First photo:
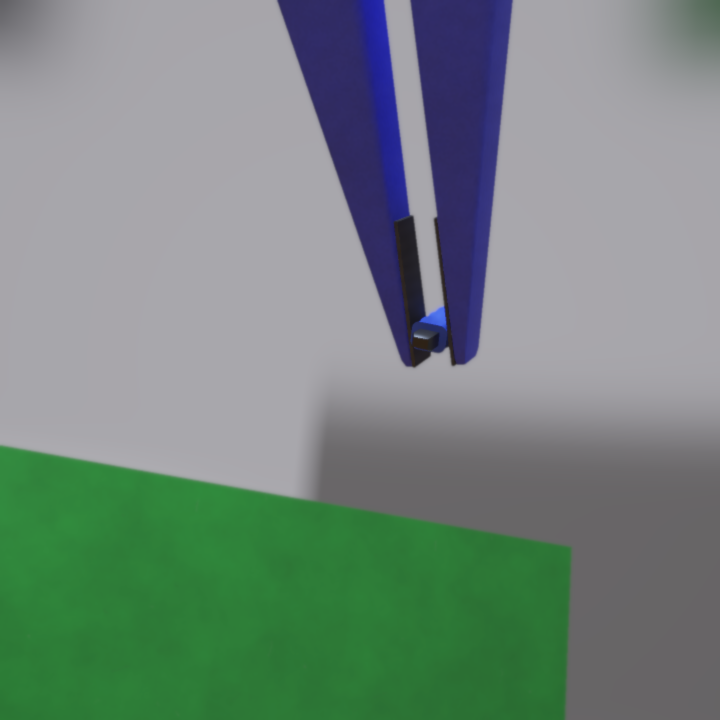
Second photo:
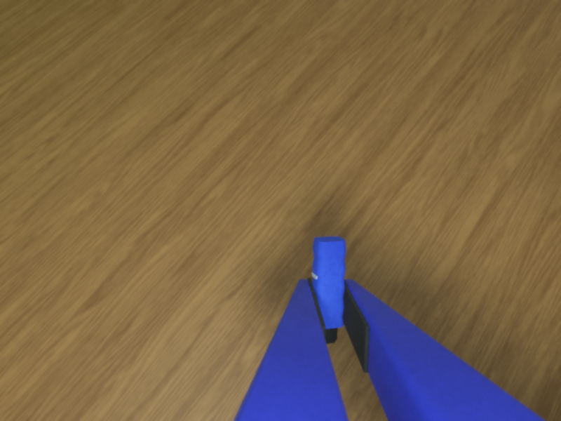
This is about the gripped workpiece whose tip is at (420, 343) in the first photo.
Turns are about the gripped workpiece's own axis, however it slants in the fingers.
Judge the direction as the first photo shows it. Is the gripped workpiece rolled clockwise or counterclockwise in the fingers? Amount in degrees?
Clockwise, 14°
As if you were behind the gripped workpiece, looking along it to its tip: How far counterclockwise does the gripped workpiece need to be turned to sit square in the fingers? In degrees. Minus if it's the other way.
-14
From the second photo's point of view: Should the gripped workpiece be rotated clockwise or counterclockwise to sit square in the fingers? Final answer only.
Clockwise
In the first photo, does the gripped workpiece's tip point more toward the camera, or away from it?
Toward
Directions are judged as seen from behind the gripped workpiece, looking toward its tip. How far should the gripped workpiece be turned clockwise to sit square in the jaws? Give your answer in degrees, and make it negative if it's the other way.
14
